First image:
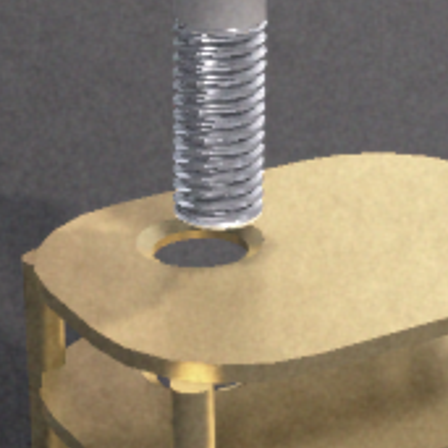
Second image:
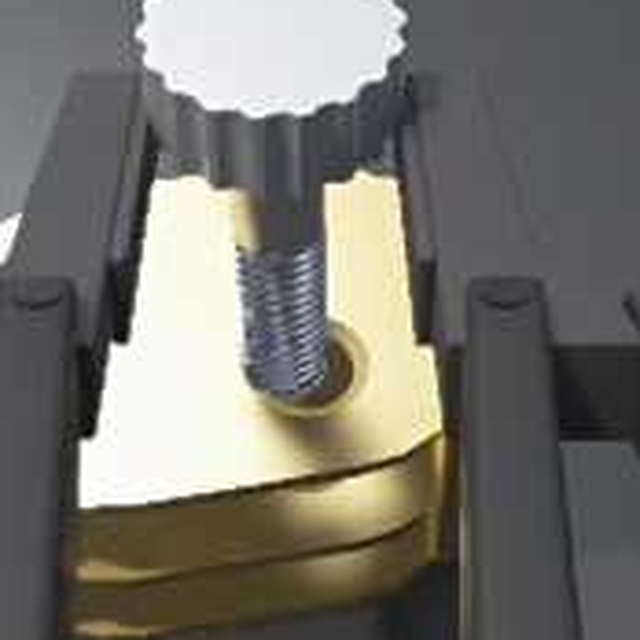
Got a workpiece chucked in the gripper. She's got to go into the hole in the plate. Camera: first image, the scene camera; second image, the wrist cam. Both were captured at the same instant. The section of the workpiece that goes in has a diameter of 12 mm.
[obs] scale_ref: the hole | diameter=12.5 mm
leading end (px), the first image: (218, 212)
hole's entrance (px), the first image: (200, 240)
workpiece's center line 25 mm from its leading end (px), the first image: (219, 32)
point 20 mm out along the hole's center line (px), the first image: (196, 95)
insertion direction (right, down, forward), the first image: [0.00, 0.95, 0.33]
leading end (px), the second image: (282, 364)
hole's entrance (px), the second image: (307, 364)
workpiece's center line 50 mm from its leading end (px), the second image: (273, 78)
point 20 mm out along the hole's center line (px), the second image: (307, 265)
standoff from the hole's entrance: 2.7 mm
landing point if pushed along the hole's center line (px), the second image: (282, 377)
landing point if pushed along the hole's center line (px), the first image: (218, 231)

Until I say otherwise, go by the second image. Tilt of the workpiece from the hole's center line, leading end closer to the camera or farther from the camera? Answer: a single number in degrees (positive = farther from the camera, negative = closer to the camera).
-2

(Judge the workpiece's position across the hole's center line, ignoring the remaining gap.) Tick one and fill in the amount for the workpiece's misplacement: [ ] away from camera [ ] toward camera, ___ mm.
Toward camera, 2.1 mm

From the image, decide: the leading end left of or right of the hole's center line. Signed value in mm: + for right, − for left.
-3.2

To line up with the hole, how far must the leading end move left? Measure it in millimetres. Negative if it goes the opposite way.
-3.2

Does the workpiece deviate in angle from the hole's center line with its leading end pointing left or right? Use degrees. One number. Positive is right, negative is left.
1
